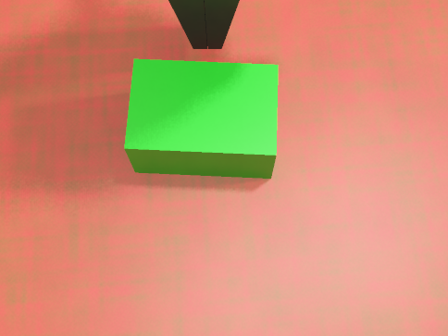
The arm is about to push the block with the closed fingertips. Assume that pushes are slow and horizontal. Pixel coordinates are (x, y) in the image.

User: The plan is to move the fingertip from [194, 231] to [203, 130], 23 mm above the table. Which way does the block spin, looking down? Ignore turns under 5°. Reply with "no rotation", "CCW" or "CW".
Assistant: no rotation
